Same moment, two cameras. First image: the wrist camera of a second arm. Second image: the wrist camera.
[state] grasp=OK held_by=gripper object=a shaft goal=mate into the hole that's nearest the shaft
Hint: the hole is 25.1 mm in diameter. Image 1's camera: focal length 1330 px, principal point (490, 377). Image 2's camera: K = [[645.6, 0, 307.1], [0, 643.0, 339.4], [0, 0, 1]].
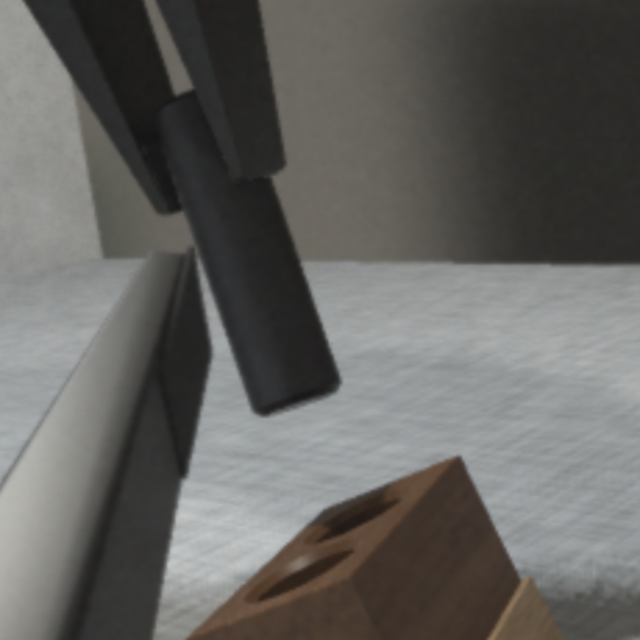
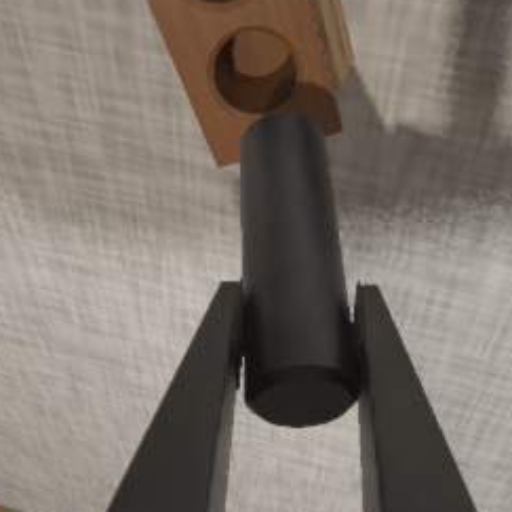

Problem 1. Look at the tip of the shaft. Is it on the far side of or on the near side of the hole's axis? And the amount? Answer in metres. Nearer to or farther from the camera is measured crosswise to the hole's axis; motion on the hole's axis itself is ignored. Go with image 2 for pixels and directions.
0.0071 m to the far side
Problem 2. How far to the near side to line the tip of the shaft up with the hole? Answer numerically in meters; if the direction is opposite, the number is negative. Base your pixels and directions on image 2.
0.0071
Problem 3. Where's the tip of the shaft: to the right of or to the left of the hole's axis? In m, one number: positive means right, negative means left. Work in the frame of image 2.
0.0068
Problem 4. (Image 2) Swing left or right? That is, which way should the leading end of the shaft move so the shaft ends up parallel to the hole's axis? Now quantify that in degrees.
0°
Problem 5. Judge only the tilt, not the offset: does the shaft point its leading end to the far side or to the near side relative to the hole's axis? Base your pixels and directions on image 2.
near side
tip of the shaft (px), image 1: (300, 405)
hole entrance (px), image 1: (356, 516)
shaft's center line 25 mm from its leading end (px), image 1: (268, 311)
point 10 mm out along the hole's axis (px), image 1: (338, 480)
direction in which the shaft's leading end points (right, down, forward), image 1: [0.33, 0.94, -0.03]
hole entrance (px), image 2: (255, 76)
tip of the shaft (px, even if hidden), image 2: (282, 144)
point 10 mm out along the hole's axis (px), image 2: (255, 90)
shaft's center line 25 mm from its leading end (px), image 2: (287, 208)
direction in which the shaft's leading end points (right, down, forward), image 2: [-0.07, -0.82, 0.57]
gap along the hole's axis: 0.0300 m
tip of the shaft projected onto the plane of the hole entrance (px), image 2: (279, 99)
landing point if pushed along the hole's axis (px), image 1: (352, 509)
